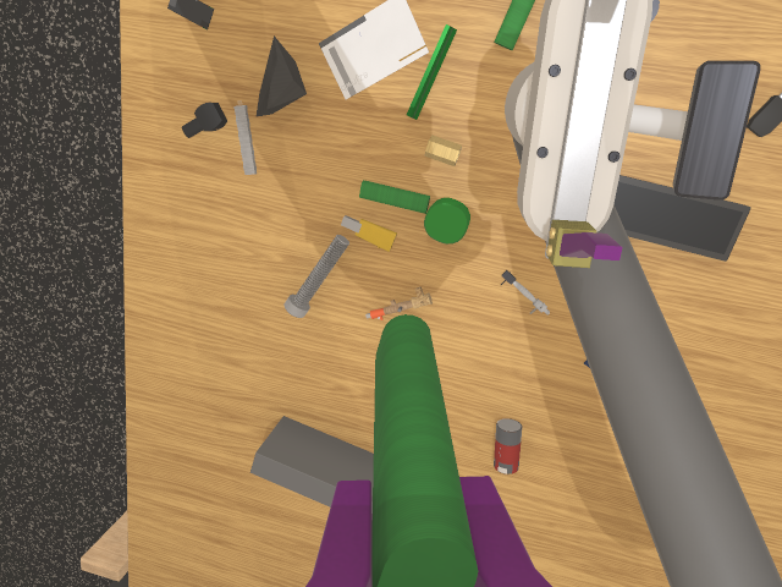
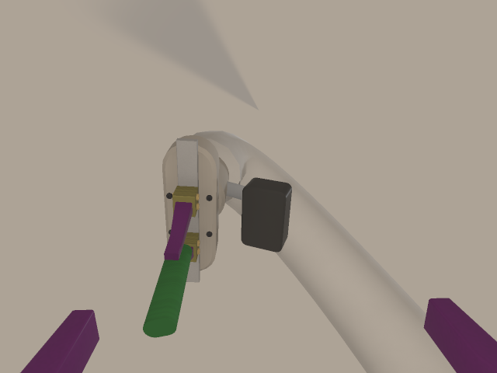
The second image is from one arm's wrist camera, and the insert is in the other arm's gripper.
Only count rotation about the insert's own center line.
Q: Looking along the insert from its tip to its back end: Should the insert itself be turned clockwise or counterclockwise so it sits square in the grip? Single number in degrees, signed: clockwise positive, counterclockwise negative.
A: 16
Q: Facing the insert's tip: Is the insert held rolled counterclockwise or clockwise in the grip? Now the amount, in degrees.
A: counterclockwise, 16°
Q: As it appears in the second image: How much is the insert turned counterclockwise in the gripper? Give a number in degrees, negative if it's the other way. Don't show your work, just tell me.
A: 16
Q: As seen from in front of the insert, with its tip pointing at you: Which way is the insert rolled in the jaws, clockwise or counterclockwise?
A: counterclockwise
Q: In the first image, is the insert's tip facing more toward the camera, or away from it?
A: away
